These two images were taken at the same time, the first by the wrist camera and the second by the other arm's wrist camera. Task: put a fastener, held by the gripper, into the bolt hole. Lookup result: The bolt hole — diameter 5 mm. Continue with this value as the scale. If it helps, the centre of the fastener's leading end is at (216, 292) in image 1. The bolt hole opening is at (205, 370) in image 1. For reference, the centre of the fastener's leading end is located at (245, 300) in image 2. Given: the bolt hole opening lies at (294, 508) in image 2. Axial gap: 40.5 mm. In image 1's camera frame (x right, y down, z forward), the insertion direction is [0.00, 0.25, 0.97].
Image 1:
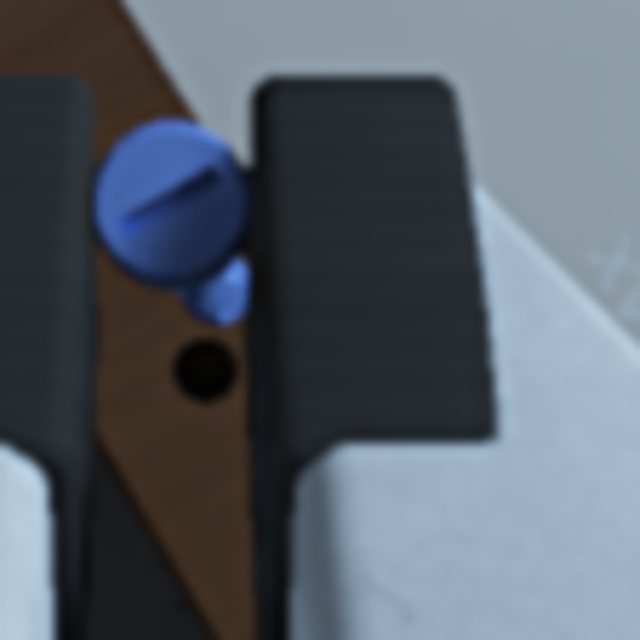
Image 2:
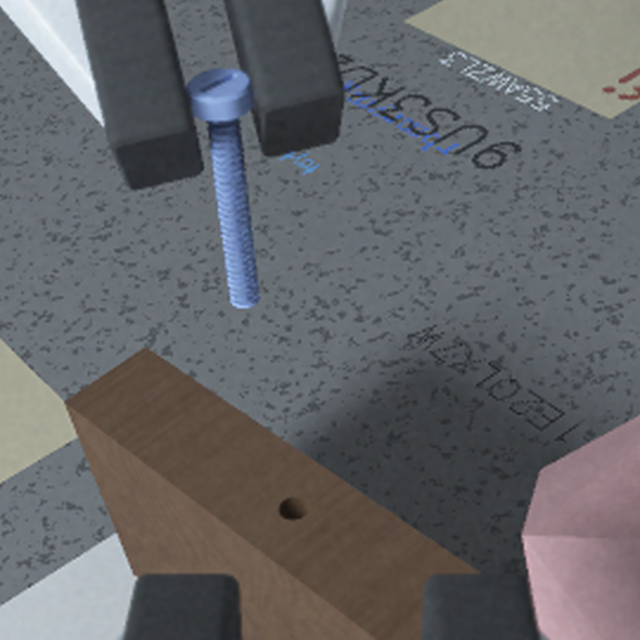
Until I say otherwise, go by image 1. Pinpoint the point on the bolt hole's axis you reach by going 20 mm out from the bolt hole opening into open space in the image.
(209, 335)

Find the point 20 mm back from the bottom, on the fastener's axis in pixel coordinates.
(187, 236)

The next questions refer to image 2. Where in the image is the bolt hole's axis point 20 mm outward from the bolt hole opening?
(272, 414)

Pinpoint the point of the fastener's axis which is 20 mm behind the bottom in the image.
(228, 163)

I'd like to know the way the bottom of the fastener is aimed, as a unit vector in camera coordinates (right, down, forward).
[0.05, 0.67, 0.74]

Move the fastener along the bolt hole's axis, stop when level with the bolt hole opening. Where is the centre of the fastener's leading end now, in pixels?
(293, 507)

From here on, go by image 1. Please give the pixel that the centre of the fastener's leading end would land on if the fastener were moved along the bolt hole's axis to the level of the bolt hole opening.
(206, 372)

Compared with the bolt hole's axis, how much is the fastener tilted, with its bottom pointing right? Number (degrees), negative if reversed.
5

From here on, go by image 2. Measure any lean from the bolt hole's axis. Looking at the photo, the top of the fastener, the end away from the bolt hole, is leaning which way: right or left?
right

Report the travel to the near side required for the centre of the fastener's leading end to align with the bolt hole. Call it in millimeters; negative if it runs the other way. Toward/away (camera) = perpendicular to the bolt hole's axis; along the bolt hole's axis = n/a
0
